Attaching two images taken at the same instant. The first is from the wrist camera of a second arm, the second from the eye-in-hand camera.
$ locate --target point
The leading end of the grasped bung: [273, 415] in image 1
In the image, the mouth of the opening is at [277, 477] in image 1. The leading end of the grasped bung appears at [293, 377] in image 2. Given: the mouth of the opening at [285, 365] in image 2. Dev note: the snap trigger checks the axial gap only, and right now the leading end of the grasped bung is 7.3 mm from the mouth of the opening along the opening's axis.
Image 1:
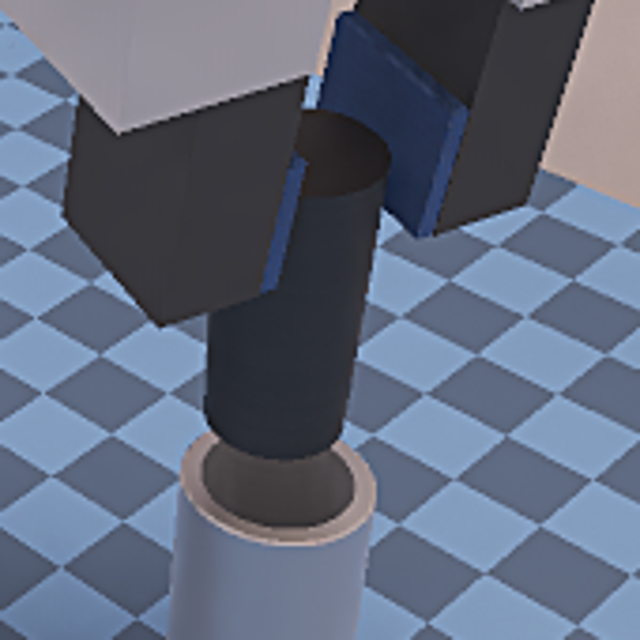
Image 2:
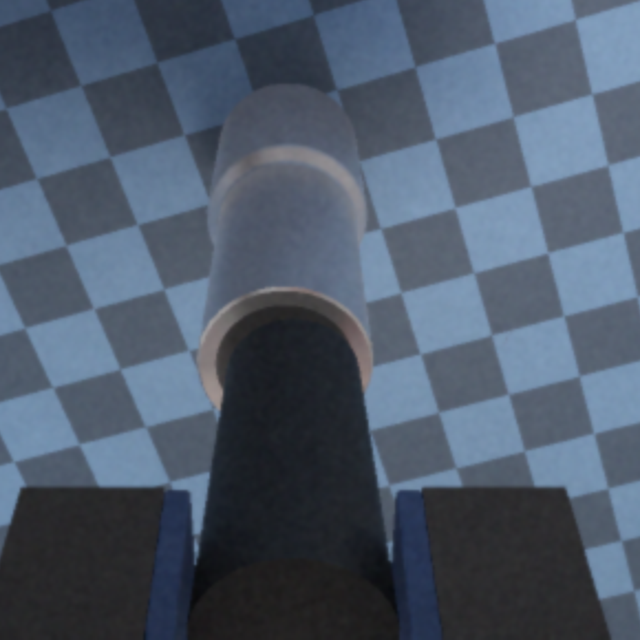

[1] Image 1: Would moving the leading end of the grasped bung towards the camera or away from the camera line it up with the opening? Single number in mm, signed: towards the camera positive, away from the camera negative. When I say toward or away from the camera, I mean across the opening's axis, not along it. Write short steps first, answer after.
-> Image 1: tip at [273, 415], opening at [277, 477]
Image 2: tip at [293, 377], opening at [285, 365]
Let g be the gap along the axis, d the offset away from image 1's camera, and s the offset to the right in image 1
s ≈ -1.3 mm
In image 1 it looks 7.6 mm out along the axis: 0.75 g + 0.66 d = 7.6
In image 2 it looks 1.4 mm out along the axis: 0.56 g - 0.64 d + 0.52 s = 1.4
Solving: g = 7.3 mm, d = 3.2 mm
Answer: 3.2
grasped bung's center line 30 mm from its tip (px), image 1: [294, 219]
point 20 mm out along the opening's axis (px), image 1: [291, 353]
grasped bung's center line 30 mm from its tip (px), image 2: [293, 559]
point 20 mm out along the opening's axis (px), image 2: [283, 466]
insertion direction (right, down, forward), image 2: [0.00, -0.34, 0.94]
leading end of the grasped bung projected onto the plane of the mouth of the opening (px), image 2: [293, 344]
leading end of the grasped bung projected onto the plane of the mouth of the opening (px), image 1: [268, 459]
